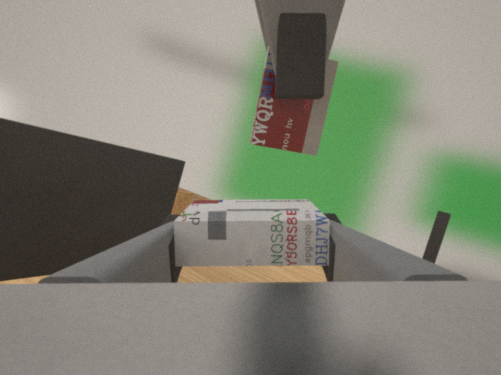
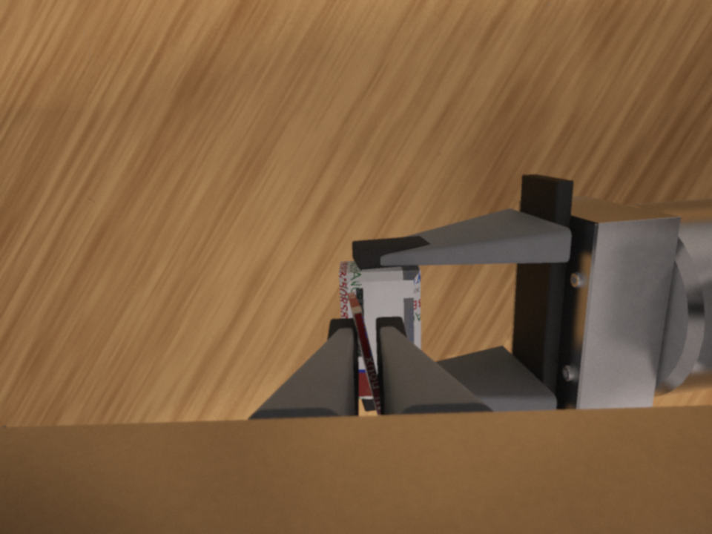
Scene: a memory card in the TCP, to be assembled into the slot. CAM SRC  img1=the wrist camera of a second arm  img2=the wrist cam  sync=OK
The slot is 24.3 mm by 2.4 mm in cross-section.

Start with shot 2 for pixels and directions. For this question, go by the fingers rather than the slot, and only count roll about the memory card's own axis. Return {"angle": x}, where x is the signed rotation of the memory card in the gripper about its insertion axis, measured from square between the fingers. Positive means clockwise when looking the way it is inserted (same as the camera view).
{"angle": -11}
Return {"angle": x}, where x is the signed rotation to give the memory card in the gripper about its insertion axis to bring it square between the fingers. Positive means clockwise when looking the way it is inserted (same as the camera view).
{"angle": 11}
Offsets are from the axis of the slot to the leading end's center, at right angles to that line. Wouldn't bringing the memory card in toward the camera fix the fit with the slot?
No
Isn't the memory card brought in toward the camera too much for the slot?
Yes
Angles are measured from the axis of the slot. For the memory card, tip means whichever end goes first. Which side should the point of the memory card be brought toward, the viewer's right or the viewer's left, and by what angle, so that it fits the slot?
The viewer's right, 4°
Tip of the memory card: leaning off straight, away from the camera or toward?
Away
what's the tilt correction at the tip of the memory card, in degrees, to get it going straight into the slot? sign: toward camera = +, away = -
+11°
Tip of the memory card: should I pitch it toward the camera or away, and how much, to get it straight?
Toward, 11°
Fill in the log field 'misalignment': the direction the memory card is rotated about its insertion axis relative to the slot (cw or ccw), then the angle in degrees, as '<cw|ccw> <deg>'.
ccw 11
